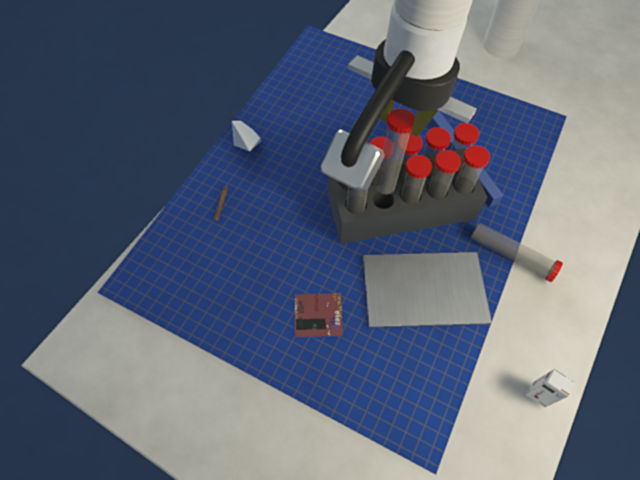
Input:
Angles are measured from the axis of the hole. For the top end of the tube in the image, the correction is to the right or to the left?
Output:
left
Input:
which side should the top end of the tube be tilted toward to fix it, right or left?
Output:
left
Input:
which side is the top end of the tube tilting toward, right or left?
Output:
right
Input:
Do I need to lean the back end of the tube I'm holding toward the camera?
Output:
Yes.
